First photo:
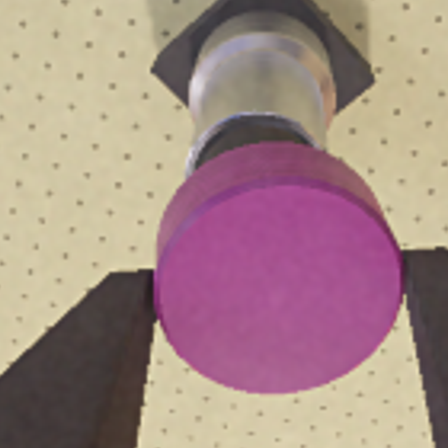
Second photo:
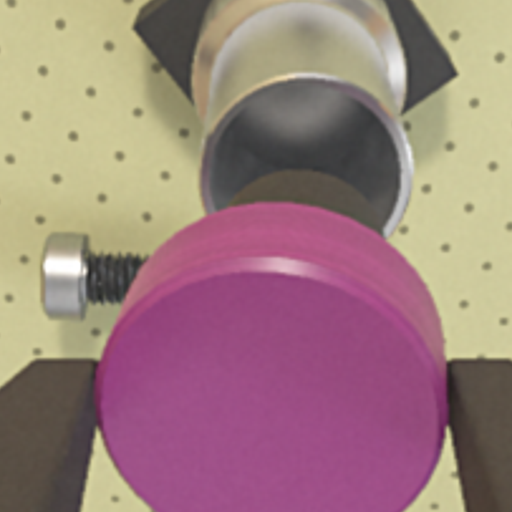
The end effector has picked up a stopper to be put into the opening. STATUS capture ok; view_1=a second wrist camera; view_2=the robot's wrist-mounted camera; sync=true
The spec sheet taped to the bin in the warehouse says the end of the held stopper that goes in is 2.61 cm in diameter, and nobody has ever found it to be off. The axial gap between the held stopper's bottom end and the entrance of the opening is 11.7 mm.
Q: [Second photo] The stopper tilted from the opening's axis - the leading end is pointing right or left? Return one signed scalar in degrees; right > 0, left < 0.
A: +6

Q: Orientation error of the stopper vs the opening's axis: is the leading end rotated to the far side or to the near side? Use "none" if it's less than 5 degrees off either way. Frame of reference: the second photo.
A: none

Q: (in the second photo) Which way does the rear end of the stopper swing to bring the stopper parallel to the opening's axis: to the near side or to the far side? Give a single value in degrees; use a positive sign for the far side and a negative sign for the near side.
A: -1

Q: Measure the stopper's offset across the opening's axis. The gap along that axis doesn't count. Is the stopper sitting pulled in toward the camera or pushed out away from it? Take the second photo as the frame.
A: Pushed out away from the camera, 5 mm.

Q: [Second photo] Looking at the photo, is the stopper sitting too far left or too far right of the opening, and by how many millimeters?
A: Too far left, 1 mm

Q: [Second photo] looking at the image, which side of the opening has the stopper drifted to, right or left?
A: left
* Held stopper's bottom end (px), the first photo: [258, 182]
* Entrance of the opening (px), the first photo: [258, 181]
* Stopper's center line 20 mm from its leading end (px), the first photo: [268, 230]
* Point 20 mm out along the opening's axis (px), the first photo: [256, 229]
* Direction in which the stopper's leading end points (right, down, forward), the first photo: [-0.10, -0.48, 0.87]
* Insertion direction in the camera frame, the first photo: [0.00, -0.51, 0.86]
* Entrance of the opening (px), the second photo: [305, 180]
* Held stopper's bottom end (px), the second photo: [300, 250]
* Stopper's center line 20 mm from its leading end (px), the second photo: [286, 323]
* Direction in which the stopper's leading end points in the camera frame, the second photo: [0.10, -0.51, 0.86]
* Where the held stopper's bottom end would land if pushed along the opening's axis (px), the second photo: [298, 216]
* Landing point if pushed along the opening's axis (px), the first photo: [259, 157]
